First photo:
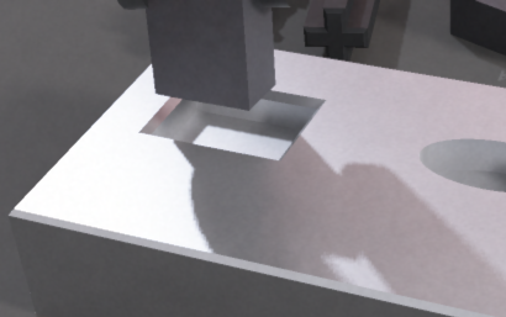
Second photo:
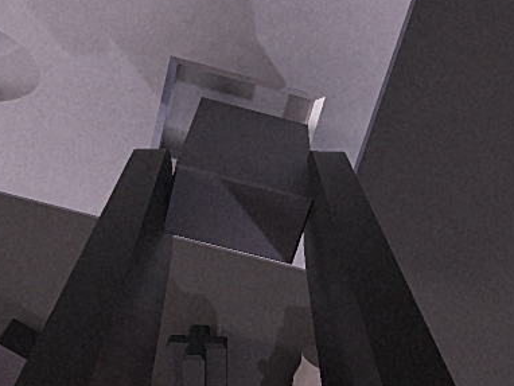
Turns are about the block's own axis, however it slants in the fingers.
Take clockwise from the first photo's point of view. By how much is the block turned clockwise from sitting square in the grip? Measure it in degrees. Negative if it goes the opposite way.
13
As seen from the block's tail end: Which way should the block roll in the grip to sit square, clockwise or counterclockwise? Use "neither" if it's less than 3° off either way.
counterclockwise
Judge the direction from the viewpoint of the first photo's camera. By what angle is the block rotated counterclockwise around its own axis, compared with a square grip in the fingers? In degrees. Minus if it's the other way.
-13
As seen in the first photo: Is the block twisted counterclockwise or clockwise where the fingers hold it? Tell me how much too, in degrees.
clockwise, 13°
